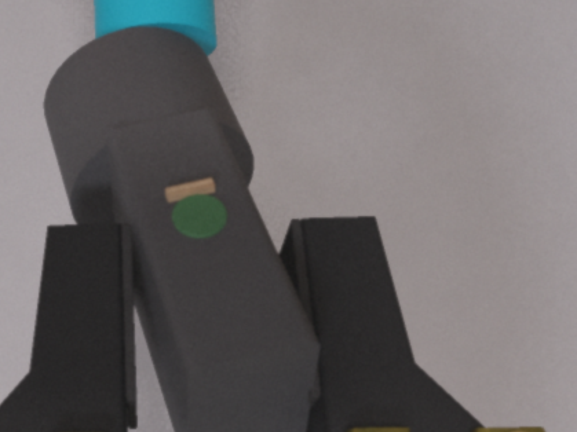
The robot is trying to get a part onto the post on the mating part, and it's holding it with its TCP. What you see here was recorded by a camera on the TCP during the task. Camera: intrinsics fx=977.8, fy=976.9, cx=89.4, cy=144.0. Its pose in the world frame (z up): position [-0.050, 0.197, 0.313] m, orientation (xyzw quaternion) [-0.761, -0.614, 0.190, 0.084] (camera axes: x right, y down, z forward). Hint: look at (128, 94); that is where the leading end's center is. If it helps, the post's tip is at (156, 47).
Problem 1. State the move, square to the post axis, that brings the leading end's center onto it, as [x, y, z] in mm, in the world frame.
[1.0, 4.8, 1.9]
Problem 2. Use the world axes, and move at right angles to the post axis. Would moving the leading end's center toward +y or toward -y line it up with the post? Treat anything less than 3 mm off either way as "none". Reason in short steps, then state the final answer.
Move to the right ≈ 4.7 mm, along [0.15, 0.98, -0.12]
Move further from the camera ≈ -2.5 mm, along [-0.10, -0.10, -0.99]
y: 4.7 × 0.98 + -2.5 × -0.1 = 4.9 mm
Answer: +y
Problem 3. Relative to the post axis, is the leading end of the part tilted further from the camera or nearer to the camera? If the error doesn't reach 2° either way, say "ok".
further
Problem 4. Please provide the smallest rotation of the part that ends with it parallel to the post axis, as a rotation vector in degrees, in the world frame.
[3, 24, -17]
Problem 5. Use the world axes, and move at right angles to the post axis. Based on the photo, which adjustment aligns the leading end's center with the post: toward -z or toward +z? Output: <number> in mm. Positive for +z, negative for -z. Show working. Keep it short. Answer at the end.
Move to the right ≈ 4.7 mm, along [0.15, 0.98, -0.12]
Move further from the camera ≈ -2.5 mm, along [-0.10, -0.10, -0.99]
z: 4.7 × -0.12 + -2.5 × -0.99 = 1.9 mm
Answer: 1.9
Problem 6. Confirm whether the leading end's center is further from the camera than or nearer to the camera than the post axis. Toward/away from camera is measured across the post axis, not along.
further
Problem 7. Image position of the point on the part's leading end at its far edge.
(140, 150)
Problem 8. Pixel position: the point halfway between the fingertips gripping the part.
(206, 245)
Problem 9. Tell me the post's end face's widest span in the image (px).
121
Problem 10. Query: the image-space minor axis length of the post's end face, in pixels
46
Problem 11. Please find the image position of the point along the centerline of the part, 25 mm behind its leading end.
(172, 213)
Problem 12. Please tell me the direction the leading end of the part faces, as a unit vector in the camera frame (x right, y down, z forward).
[-0.22, -0.70, 0.68]
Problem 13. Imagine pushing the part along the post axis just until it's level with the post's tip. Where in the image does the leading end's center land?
(126, 55)
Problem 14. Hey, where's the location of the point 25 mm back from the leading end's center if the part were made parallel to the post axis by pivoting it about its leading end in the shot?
(134, 251)
